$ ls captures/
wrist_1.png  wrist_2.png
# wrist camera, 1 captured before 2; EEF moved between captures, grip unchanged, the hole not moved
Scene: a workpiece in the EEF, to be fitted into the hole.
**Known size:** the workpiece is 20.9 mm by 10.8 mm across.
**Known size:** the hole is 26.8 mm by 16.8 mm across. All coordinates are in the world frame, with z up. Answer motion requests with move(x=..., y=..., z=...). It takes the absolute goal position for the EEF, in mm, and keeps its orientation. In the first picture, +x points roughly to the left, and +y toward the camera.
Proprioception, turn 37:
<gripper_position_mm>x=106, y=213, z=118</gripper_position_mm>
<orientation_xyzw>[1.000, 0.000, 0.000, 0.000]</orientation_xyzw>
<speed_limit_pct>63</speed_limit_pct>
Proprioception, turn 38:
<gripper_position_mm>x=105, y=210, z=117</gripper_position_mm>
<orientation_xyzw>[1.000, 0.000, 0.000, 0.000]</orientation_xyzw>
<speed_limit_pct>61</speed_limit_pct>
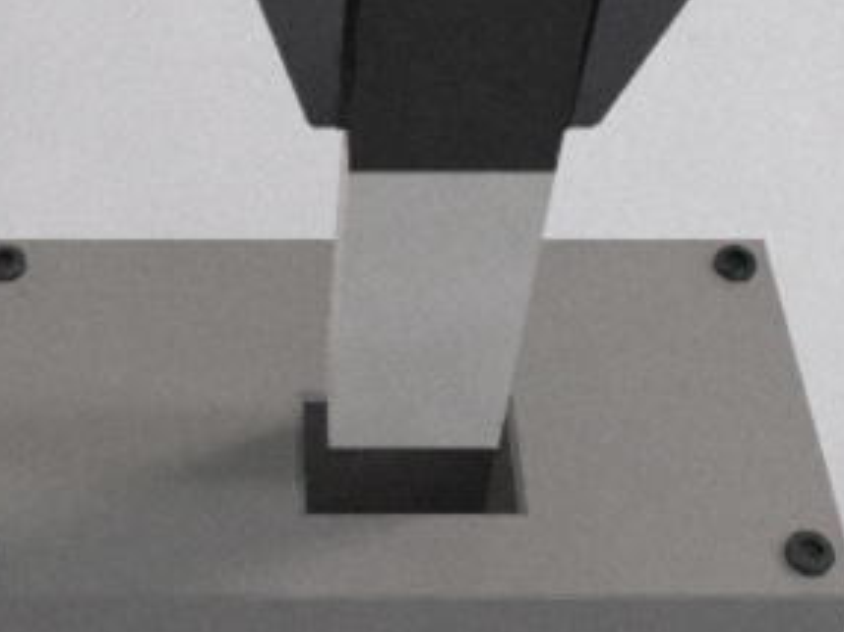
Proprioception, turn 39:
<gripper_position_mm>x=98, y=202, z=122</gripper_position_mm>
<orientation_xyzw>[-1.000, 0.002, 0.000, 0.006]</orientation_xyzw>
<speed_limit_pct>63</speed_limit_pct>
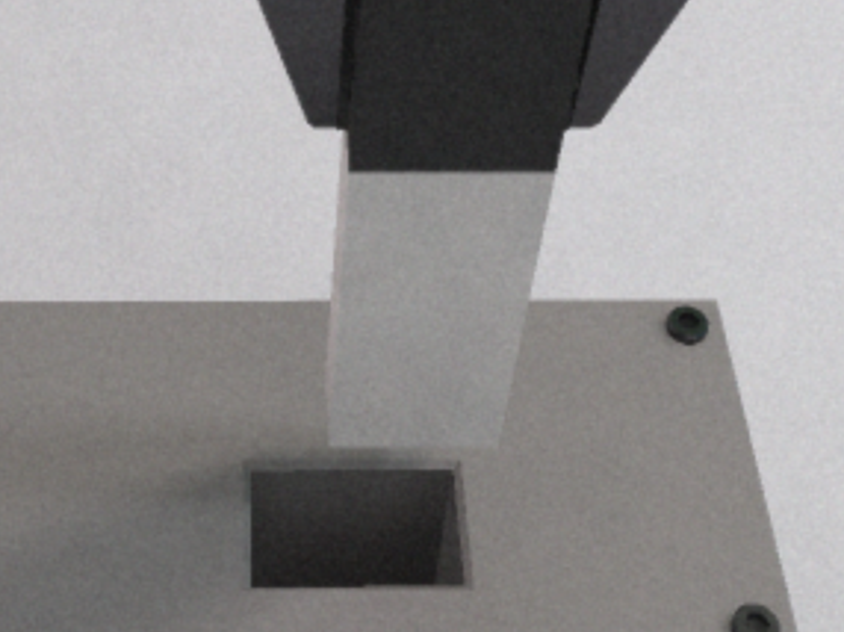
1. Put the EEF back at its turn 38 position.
move(x=105, y=210, z=117)
